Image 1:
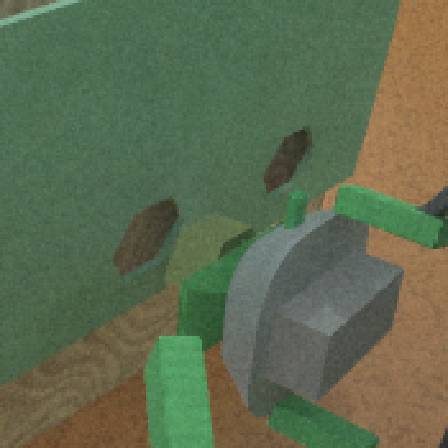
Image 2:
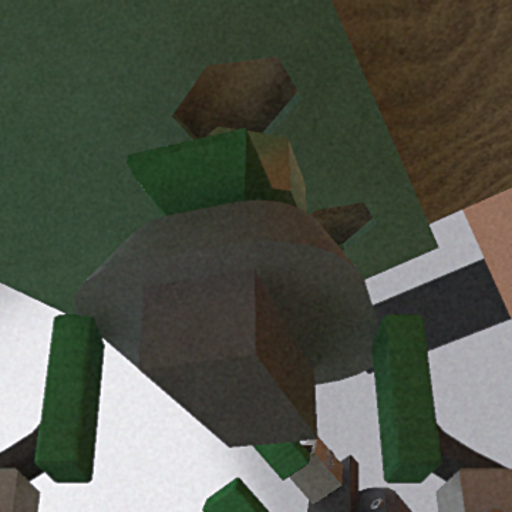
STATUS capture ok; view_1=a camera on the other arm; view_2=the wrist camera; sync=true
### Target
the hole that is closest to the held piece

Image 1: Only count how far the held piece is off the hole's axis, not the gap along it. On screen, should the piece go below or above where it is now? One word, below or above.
below

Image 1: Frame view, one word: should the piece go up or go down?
down

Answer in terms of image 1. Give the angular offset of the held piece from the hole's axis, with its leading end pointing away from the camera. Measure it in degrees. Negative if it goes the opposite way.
4

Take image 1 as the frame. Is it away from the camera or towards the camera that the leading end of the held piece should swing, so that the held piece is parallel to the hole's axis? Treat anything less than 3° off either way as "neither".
towards

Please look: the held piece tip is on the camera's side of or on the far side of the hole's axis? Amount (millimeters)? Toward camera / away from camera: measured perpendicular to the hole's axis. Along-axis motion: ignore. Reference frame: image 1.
camera's side, 1.8 mm

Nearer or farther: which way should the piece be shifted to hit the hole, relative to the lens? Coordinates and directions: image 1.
Farther

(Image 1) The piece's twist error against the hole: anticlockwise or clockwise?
The twist error is clockwise.

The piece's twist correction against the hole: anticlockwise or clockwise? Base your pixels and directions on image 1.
The twist correction is anticlockwise.

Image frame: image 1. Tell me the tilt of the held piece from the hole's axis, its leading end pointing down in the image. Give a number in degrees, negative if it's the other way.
13

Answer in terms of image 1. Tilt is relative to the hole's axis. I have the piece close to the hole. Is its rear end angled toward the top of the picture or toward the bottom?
Top

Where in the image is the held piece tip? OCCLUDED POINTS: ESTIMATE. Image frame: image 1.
(193, 259)

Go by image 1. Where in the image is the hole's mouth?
(148, 239)

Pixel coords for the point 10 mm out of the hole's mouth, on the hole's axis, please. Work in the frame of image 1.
(173, 258)

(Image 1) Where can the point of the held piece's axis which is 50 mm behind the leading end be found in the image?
(354, 327)

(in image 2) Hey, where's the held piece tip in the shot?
(239, 170)

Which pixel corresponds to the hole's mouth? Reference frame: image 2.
(238, 107)

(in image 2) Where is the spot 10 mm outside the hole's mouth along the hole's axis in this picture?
(249, 142)

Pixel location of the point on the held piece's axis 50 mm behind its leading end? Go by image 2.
(240, 394)

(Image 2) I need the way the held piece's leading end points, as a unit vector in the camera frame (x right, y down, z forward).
[0.00, -0.90, 0.43]

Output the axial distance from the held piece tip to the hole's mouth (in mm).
16.2 mm

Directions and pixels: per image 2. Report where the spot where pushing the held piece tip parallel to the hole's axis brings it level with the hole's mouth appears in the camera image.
(221, 111)

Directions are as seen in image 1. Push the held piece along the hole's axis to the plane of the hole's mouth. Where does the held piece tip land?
(153, 228)
